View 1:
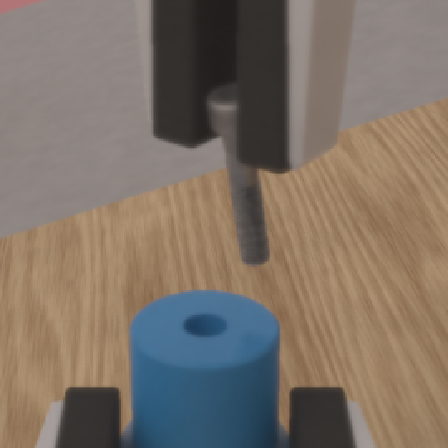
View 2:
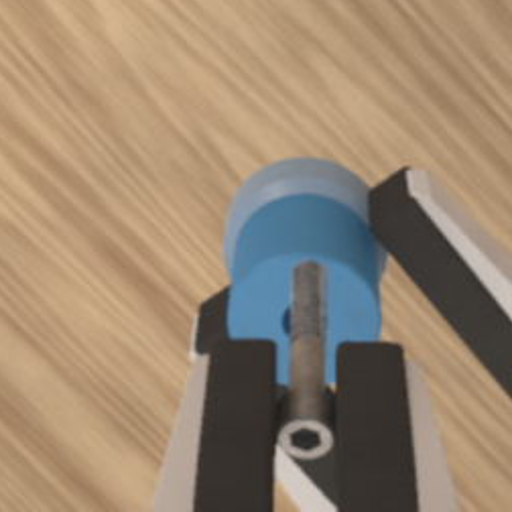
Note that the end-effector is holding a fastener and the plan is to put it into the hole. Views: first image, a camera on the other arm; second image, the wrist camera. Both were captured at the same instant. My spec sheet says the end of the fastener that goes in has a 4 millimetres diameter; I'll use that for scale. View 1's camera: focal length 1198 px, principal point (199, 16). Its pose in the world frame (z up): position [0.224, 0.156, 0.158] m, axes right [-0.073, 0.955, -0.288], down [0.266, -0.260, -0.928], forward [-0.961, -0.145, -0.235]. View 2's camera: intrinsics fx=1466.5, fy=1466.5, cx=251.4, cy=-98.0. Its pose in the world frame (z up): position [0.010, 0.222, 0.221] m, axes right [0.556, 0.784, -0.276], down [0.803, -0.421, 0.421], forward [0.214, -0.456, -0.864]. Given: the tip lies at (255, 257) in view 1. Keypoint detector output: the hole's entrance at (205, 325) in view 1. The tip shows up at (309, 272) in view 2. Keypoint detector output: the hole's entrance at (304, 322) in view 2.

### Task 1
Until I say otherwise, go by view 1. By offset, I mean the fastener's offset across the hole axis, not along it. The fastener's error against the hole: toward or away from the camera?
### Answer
Away
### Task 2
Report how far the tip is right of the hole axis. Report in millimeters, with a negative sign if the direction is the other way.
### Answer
6
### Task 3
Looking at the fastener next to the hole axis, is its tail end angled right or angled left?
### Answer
Left
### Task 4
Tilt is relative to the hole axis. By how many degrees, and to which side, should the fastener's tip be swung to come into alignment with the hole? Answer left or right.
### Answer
8 degrees, left
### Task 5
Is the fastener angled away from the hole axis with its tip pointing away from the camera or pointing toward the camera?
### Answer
Away
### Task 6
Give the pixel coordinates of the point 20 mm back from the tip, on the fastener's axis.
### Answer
(235, 123)
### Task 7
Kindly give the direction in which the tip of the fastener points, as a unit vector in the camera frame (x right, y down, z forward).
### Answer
[0.14, 0.90, 0.41]
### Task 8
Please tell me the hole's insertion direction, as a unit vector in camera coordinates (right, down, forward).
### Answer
[0.00, 0.96, 0.27]
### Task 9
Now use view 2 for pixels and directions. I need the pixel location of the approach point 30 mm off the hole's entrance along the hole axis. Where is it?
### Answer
(303, 488)
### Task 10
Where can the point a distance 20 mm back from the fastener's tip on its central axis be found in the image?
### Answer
(306, 408)
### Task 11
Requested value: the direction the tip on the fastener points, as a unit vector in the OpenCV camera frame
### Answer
[0.05, -0.48, 0.88]
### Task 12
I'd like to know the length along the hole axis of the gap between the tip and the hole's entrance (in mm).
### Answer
5 mm
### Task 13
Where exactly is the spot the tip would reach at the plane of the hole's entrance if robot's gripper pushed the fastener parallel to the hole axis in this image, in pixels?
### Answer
(309, 248)
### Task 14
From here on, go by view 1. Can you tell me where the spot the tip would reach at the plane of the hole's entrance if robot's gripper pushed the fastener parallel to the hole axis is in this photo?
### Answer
(255, 295)
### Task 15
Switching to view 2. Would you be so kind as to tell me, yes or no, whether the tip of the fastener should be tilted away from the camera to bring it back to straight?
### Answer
Yes
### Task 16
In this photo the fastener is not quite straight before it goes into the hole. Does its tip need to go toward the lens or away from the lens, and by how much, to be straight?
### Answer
Away from the lens, 12°
